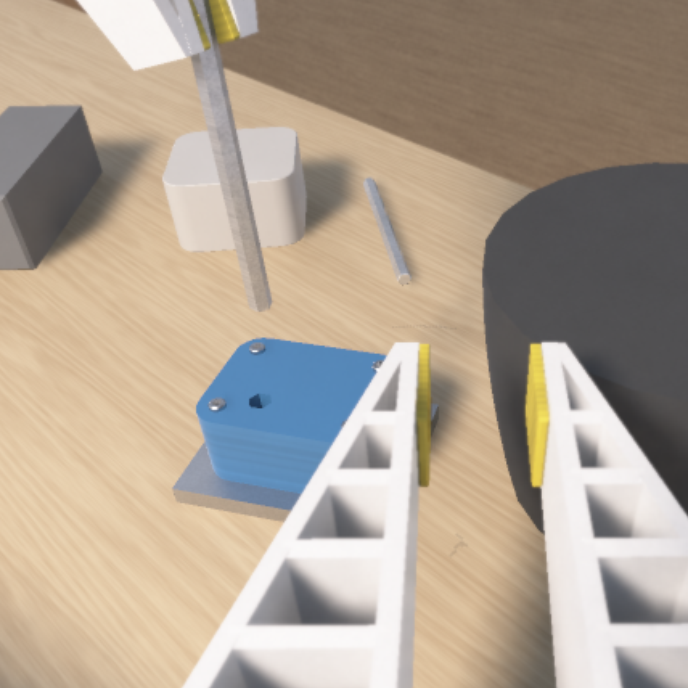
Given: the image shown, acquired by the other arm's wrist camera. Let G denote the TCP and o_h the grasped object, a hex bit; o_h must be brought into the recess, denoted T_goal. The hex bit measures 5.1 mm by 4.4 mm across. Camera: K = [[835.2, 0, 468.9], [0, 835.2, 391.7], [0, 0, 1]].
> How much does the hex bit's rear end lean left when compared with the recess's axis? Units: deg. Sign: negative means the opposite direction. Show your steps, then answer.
Leading end at (261, 306)
50 mm back along its center line: (209, 74)
If it were straight, that would be at (212, 72)
The difference has a component of 3.0 px left
At about 5.84 px/mm, that's 3.0 / 5.84 = 0.5 mm
Its rear end leans asin(0.5 / 50) = 1° that way, so its leading end points right
Answer: +1
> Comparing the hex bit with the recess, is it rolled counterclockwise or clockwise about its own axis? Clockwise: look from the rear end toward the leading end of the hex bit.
Clockwise
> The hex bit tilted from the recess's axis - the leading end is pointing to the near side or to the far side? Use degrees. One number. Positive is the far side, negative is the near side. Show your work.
Leading end at (261, 306)
50 mm back along its center line: (209, 74)
If it were straight, that would be at (212, 72)
The difference has a component of 1.4 px to the near side
At about 2.0 px/mm, that's 1.4 / 2.0 = 0.7 mm
Its rear end leans asin(0.7 / 50) = 1° that way, so its leading end points to the far side
Answer: +1
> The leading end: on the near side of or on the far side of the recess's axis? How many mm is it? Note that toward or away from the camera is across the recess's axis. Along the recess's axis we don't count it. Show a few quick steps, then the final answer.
Leading end at (261, 306), recess at (260, 400)
Gap along the axis ≈ 28.2 mm
Pushed straight in, it lands at (281, 404)
Its miss has a component of 7.7 px to the near side
Scale that way ≈ 2.69 px/mm
Offset = 7.7 / 2.69 = 2.9 mm
Answer: Near side, 2.9 mm
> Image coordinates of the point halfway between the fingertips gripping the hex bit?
(196, 51)
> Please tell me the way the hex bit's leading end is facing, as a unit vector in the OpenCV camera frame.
[0.02, 0.75, 0.66]
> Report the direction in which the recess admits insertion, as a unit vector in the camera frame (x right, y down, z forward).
[0.01, 0.76, 0.65]
